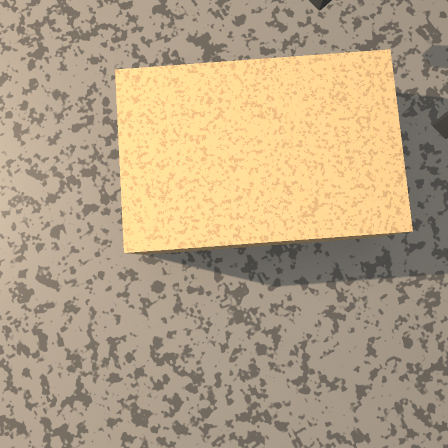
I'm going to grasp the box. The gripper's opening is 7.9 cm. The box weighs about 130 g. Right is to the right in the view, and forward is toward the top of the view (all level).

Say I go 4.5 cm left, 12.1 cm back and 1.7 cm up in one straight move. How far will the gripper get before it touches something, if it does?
All the way
